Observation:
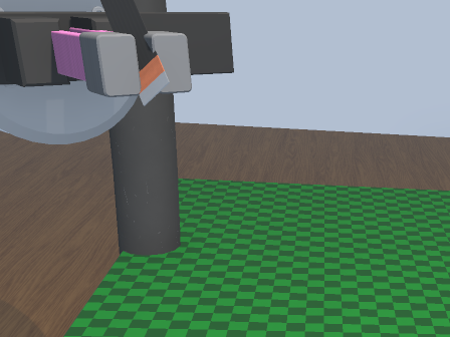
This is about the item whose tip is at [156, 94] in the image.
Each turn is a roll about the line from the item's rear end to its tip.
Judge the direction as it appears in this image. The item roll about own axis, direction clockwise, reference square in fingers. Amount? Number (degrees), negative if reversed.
32
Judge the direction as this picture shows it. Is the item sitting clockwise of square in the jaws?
Yes
